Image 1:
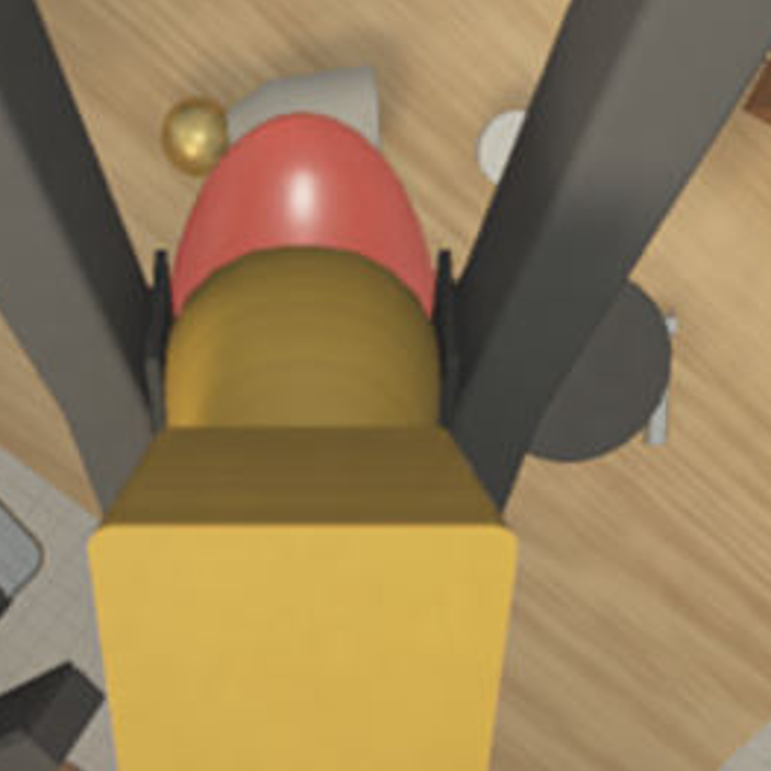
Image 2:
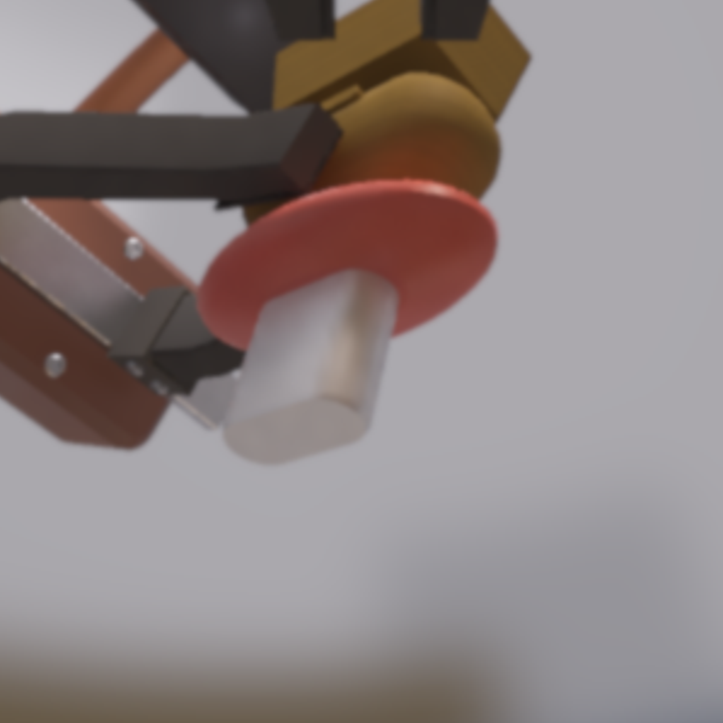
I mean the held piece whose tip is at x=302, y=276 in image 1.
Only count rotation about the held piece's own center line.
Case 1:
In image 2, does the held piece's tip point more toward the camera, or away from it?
toward
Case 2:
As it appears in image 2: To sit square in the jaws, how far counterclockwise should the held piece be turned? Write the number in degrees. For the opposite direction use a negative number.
0
